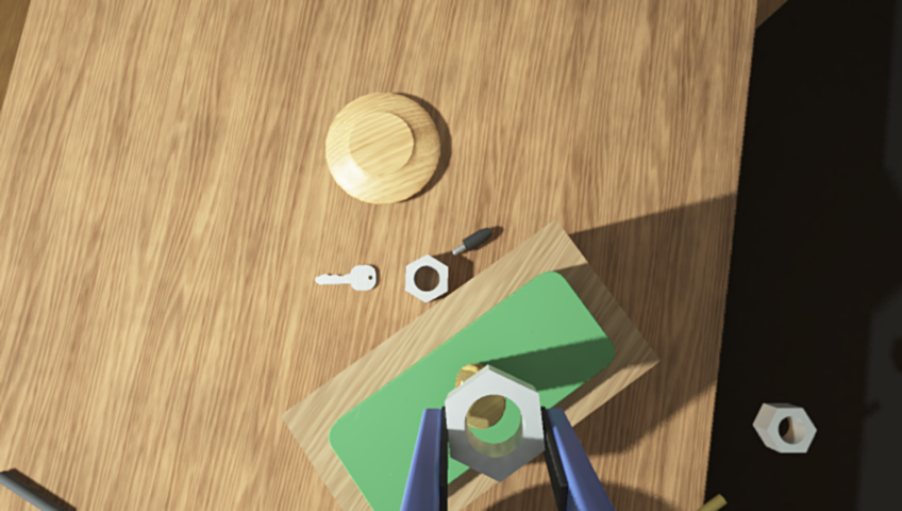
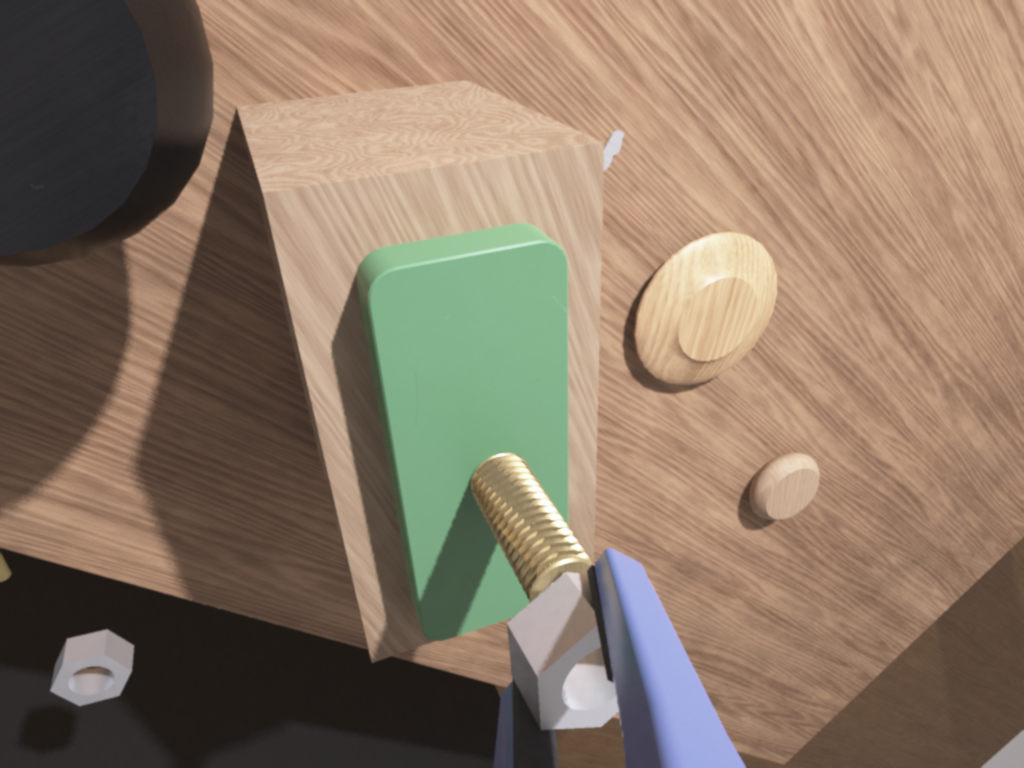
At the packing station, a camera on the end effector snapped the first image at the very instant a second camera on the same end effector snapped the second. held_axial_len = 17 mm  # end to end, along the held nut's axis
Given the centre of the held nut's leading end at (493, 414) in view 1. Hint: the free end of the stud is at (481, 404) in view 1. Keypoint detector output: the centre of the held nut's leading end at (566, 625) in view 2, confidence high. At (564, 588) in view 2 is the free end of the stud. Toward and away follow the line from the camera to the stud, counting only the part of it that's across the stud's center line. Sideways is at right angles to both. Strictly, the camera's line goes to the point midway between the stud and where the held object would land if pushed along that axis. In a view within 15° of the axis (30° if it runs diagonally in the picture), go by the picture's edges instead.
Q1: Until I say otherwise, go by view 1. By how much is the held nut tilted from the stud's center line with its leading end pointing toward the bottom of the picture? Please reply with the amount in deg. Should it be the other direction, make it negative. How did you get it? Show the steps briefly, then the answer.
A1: Leading end at (493, 414)
10 mm back along its center line: (493, 420)
If it were straight, that would be at (495, 421)
The difference has a component of 0.6 px toward the top of the picture
At about 2.92 px/mm, that's 0.6 / 2.92 = 0.2 mm
Its back end leans asin(0.2 / 10) = 1° that way, so its leading end points toward the bottom of the picture
=> 1
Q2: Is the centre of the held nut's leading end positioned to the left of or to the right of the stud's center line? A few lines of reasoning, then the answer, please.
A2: Leading end at (493, 414), stud at (481, 404)
Gap along the axis ≈ 9.6 mm
Pushed straight on, it lands at (491, 409)
Its miss has a component of 9.7 px right
Scale that way ≈ 2.54 px/mm
Offset = 9.7 / 2.54 = 3.8 mm
=> Right
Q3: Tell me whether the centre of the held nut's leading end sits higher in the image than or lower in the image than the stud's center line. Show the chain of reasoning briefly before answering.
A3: Leading end at (493, 414), stud at (481, 404)
Gap along the axis ≈ 9.6 mm
Pushed straight on, it lands at (491, 409)
Its miss has a component of 4.9 px toward the bottom of the picture
Scale that way ≈ 2.61 px/mm
Offset = 4.9 / 2.61 = 1.9 mm
=> Lower
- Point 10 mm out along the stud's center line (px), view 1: (483, 409)
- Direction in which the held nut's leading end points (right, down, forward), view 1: [0.07, 0.12, 0.99]
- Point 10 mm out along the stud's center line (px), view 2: (581, 616)
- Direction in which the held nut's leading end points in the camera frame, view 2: [-0.40, -0.43, 0.81]
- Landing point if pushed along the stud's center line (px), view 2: (551, 597)
